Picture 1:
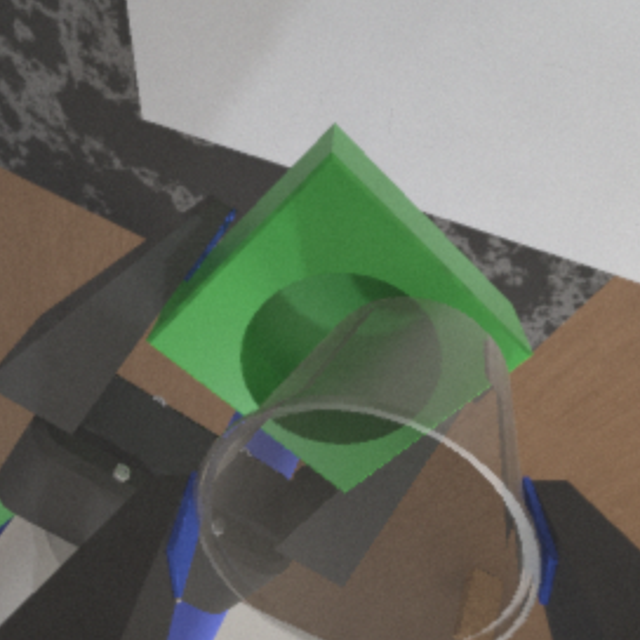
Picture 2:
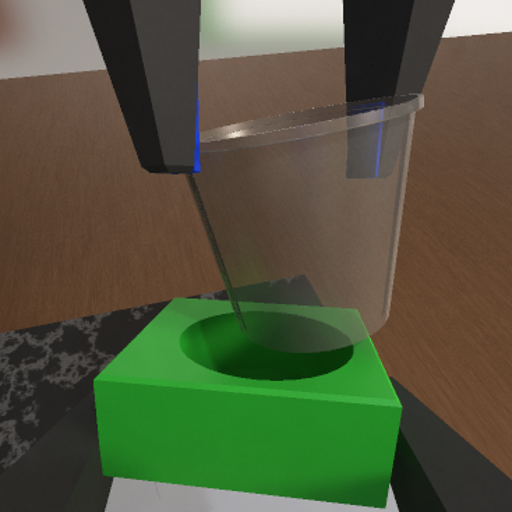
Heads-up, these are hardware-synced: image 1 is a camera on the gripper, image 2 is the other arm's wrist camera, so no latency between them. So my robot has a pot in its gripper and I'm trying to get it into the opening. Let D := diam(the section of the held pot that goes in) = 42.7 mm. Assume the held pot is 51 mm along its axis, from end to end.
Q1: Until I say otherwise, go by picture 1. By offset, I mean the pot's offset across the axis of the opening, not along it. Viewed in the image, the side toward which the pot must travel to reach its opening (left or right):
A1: Left
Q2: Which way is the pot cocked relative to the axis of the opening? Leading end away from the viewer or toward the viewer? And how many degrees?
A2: Away, 1°
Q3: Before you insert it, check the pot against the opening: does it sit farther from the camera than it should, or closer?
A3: Farther
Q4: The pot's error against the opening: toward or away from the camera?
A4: Away
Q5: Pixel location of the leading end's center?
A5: [412, 382]
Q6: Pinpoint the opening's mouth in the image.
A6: [340, 365]
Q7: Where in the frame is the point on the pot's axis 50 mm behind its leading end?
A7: [357, 544]
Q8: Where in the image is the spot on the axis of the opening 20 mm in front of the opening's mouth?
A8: [339, 416]
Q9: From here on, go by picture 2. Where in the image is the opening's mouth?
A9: [265, 338]
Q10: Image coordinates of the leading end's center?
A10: [311, 310]
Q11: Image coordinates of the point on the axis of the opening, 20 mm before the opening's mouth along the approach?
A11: [269, 266]
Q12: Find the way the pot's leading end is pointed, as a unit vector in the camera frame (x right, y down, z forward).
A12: [0.18, 0.88, 0.44]
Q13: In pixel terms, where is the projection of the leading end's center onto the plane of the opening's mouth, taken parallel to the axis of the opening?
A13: [309, 328]
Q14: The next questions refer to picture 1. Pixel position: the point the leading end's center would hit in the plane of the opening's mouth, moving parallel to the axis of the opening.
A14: [410, 369]
